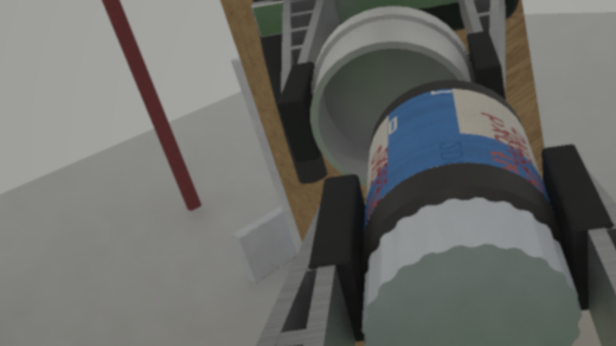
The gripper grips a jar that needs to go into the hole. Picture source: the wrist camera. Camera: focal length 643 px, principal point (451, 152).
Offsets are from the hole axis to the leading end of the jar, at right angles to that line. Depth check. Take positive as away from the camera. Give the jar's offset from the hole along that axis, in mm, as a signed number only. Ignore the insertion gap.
-1.5

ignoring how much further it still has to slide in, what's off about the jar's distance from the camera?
it's too close

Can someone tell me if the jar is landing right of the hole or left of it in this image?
It's landing right of it.
